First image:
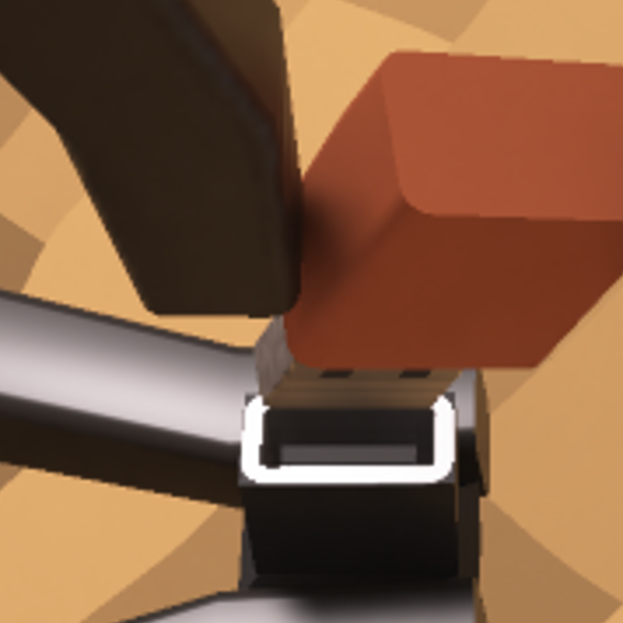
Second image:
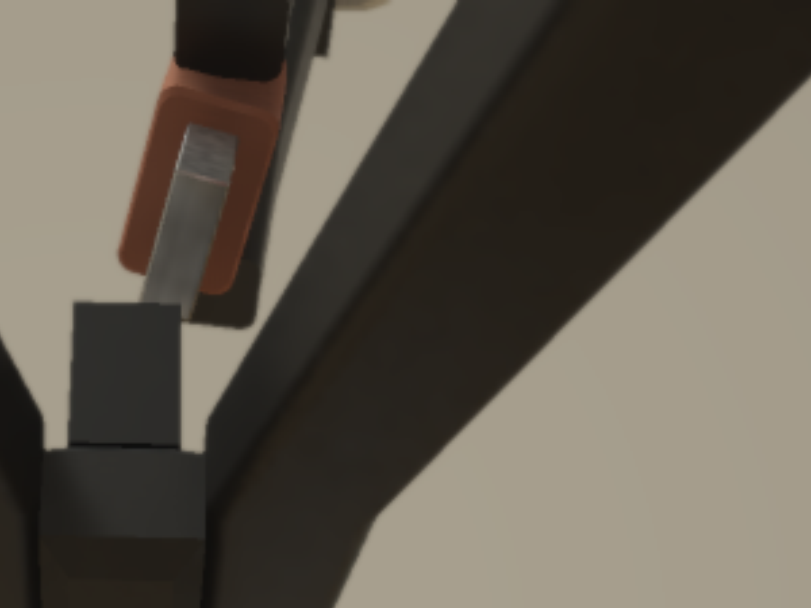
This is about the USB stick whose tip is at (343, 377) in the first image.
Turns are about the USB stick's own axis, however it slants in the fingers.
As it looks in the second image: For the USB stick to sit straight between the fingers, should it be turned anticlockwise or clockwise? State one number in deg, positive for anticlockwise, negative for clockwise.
10
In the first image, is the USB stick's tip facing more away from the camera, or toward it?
away
